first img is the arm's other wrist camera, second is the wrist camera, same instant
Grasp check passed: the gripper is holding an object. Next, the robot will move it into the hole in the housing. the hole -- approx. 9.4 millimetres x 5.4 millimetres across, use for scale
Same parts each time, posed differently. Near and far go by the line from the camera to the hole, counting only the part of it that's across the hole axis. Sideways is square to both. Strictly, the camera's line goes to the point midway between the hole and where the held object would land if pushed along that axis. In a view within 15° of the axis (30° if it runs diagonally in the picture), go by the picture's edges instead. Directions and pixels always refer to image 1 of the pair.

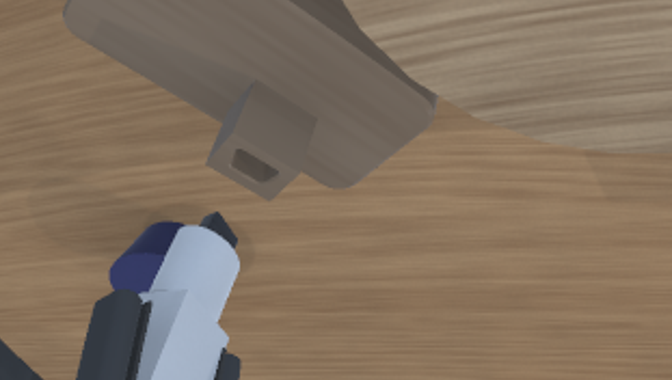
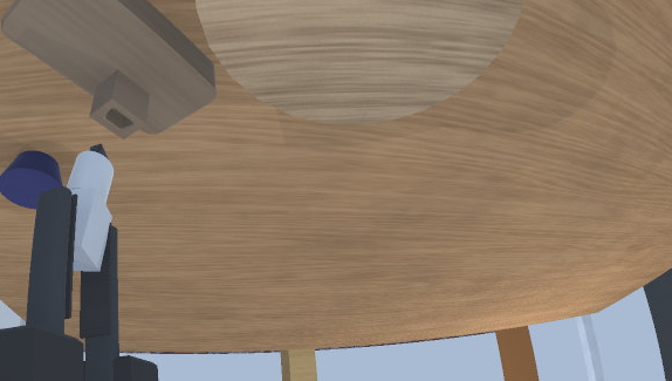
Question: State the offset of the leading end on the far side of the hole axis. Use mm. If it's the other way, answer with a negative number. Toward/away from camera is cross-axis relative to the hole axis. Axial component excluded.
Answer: 7
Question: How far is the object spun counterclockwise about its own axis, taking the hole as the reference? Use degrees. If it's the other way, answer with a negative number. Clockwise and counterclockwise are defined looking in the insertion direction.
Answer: -31.3
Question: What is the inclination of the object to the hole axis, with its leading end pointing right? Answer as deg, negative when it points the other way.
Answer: 5.7
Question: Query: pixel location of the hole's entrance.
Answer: (251,168)
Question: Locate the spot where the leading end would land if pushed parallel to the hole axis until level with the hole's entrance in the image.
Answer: (233,187)

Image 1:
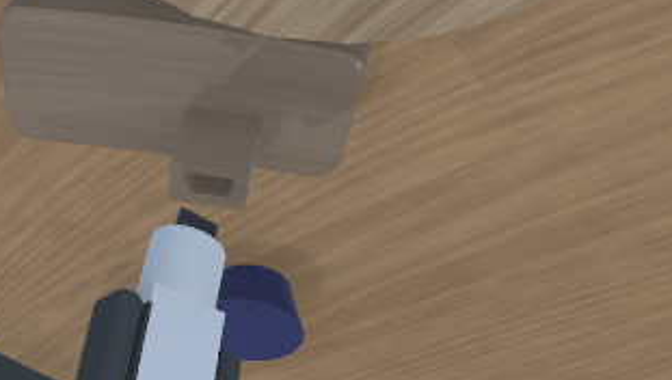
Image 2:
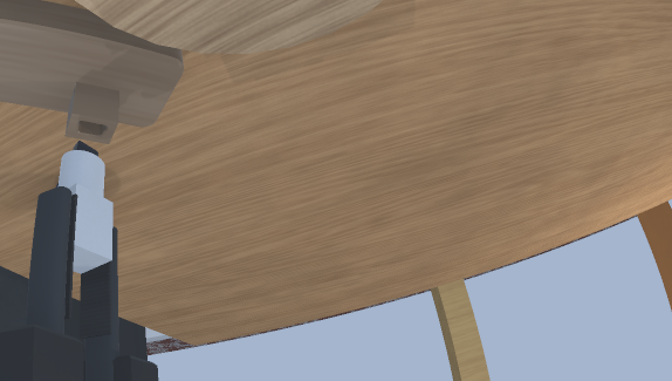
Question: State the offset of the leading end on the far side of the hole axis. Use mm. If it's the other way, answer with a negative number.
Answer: 3
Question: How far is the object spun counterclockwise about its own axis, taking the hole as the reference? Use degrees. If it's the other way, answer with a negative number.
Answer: -28.4
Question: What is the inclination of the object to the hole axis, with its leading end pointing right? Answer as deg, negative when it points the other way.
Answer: 0.8
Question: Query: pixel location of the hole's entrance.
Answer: (208,186)
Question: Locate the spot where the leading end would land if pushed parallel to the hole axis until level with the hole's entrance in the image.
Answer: (201,195)

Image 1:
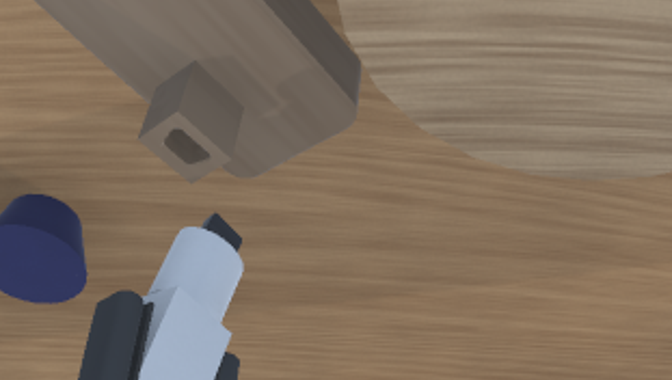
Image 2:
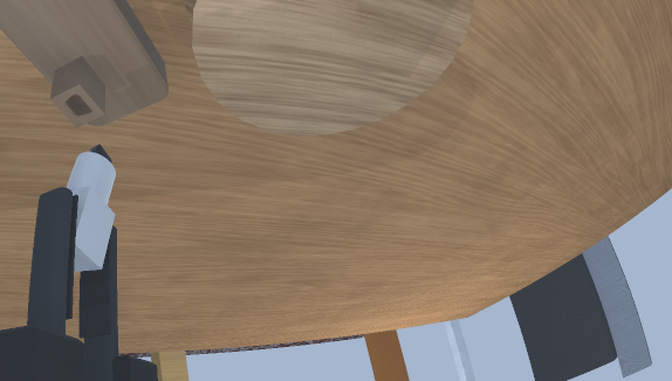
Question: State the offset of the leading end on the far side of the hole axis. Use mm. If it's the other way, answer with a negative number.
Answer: 7
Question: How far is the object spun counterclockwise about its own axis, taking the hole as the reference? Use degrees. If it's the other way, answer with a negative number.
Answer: -1.2
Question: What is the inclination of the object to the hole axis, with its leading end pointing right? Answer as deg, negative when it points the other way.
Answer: 13.3
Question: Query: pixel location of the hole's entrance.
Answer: (184,149)
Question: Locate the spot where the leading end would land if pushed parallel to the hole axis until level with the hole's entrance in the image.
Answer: (231,184)
